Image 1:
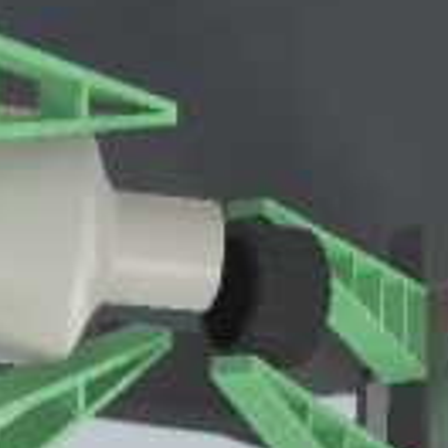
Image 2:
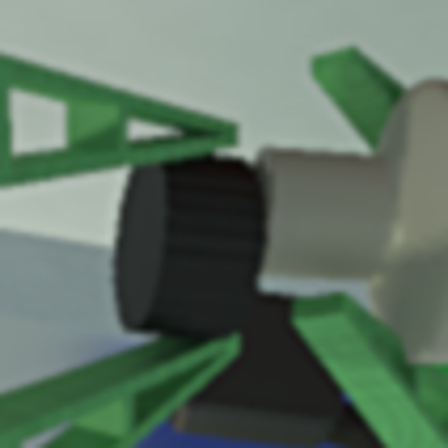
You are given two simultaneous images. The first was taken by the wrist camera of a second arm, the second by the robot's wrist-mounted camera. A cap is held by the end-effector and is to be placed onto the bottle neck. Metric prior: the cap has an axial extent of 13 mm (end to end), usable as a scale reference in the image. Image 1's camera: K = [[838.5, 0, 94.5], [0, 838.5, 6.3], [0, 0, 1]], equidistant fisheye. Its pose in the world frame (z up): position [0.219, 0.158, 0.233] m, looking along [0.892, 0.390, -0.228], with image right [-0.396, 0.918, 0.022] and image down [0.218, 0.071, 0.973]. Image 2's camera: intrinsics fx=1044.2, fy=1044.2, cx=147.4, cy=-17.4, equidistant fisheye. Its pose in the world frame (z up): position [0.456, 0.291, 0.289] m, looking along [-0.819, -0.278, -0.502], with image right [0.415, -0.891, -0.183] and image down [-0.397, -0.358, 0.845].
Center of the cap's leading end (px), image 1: [226, 293]
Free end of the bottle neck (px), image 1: [210, 255]
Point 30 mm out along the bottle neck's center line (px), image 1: [379, 266]
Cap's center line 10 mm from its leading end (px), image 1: [279, 297]
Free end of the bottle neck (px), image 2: [256, 210]
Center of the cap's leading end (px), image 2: [230, 248]
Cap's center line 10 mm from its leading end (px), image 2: [158, 241]
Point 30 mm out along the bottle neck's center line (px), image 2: [35, 192]
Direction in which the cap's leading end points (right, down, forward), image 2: [0.96, 0.16, 0.24]
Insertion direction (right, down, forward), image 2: [0.99, 0.10, 0.08]
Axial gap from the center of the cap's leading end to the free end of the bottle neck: 4 mm
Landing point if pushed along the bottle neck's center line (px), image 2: [259, 250]
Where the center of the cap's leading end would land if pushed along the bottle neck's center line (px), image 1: [203, 291]
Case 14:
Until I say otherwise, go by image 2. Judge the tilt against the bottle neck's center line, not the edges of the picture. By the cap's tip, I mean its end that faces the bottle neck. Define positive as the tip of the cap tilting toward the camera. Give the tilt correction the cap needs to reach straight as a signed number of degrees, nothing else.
10
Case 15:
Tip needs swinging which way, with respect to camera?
Toward the camera.
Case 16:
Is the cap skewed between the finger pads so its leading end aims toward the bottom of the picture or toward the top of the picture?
Down
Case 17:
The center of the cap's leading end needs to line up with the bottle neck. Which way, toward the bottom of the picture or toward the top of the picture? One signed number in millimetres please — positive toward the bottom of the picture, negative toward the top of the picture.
-5
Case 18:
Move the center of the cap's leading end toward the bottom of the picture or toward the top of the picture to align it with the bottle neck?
Up
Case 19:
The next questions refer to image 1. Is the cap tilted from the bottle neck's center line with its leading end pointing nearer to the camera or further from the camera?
Nearer
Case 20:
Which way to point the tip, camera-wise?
Away from the camera.
